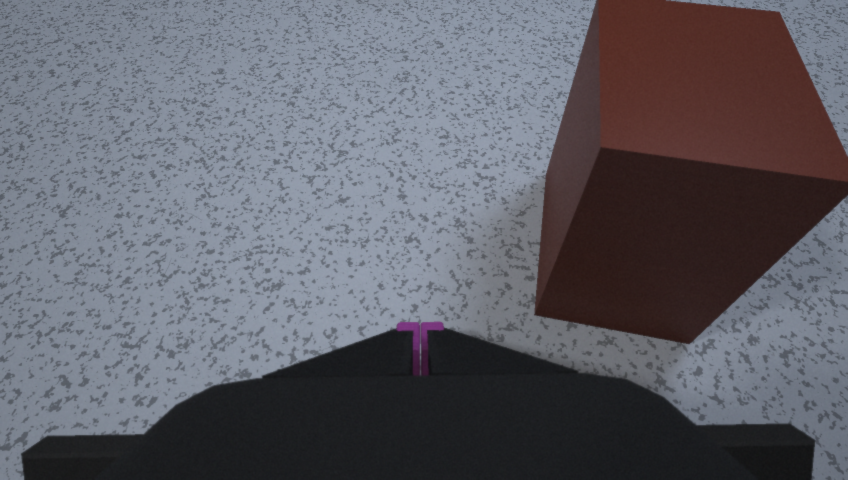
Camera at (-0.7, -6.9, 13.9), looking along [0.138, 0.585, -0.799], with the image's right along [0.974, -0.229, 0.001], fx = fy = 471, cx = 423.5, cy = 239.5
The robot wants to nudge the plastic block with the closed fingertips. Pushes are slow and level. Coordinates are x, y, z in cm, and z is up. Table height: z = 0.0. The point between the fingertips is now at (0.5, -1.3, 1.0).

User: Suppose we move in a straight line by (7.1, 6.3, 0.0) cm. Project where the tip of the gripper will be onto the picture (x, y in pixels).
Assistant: (560, 161)

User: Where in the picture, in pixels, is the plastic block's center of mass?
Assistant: (646, 176)

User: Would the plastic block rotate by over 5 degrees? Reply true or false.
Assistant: true

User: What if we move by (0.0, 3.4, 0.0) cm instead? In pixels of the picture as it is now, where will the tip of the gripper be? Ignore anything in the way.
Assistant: (397, 253)
